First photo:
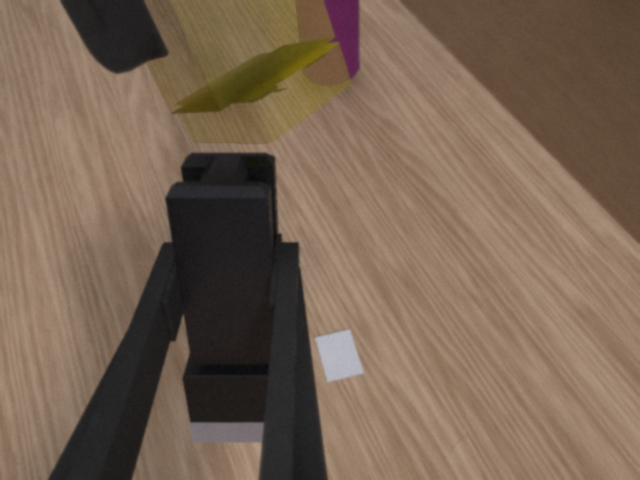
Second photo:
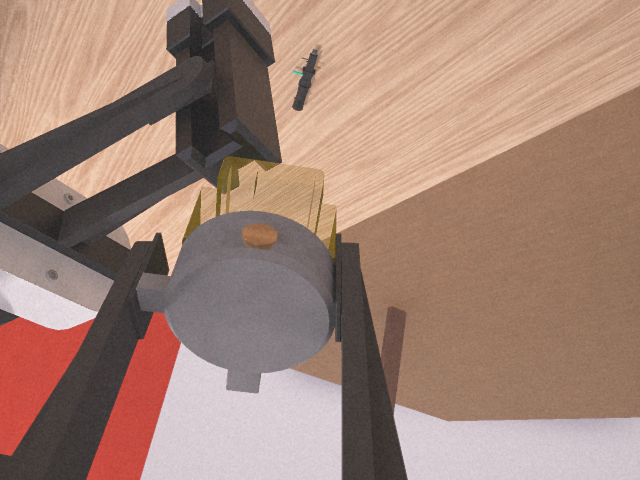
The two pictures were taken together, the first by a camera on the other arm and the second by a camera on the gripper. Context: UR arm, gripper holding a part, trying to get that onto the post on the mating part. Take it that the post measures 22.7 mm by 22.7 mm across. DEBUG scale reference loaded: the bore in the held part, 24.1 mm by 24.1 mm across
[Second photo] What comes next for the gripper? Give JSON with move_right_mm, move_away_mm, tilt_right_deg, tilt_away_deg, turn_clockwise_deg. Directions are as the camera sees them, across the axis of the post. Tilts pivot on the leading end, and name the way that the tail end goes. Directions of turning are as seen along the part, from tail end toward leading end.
{"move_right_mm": -10.4, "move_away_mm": -6.9, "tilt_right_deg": 10, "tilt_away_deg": 16, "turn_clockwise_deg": -41}

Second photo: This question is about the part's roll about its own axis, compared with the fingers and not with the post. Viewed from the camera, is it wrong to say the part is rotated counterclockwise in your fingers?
Yes

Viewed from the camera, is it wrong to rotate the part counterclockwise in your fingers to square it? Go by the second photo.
No
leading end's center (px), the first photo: (271, 113)
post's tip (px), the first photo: (223, 168)
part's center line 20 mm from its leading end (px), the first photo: (236, 27)
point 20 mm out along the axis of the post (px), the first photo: (215, 83)
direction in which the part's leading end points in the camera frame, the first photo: [0.33, 0.81, 0.49]
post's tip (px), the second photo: (230, 163)
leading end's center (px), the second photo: (269, 204)
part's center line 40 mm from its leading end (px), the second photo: (253, 294)
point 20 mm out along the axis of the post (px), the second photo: (234, 214)
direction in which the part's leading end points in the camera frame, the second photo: [0.03, -0.60, 0.80]
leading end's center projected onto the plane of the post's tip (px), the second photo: (266, 176)
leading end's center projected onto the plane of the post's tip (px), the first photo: (273, 159)

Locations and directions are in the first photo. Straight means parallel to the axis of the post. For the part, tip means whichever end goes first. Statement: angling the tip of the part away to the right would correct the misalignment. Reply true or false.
false
